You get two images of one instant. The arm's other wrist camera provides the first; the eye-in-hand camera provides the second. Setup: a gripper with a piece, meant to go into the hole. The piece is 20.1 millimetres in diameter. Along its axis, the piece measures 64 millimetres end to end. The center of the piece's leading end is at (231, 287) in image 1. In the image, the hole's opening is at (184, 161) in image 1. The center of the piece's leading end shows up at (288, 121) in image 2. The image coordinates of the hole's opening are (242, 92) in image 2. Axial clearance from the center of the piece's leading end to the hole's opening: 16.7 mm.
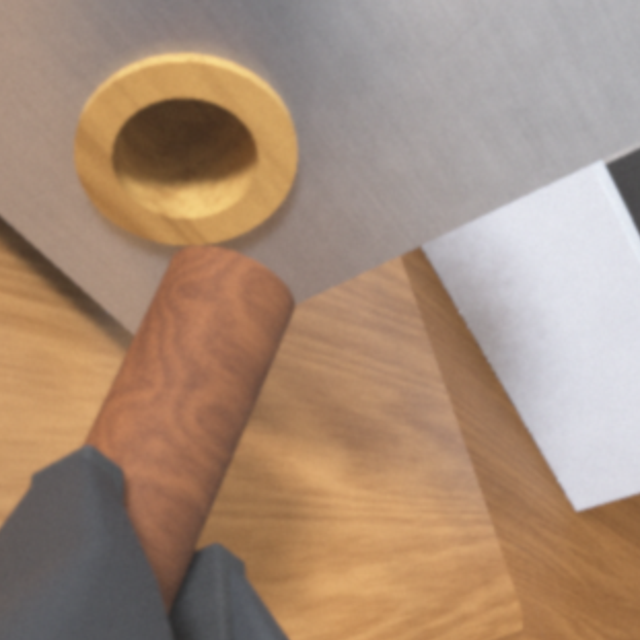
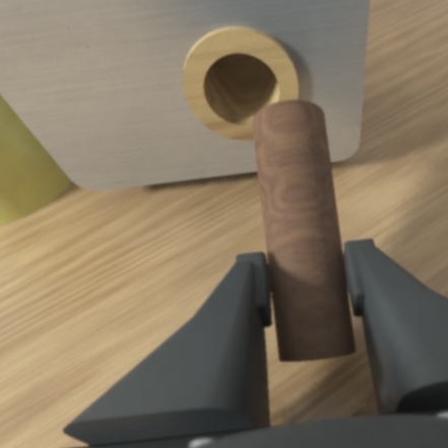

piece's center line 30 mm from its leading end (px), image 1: (154, 460)
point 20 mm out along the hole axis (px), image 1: (177, 250)
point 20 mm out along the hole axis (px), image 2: (242, 135)
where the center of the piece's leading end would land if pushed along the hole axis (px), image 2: (284, 86)
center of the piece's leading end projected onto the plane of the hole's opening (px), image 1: (234, 213)

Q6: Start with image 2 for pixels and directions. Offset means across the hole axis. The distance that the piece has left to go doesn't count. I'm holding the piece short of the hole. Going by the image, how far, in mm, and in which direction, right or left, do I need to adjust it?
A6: 12.8 mm, left

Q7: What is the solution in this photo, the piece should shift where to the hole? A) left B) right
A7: A

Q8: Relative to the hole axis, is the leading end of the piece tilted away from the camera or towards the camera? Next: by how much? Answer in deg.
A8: towards, 25 deg

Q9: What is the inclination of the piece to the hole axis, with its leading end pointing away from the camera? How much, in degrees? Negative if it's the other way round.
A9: -25

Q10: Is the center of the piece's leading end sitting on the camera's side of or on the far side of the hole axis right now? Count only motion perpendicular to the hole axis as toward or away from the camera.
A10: camera's side
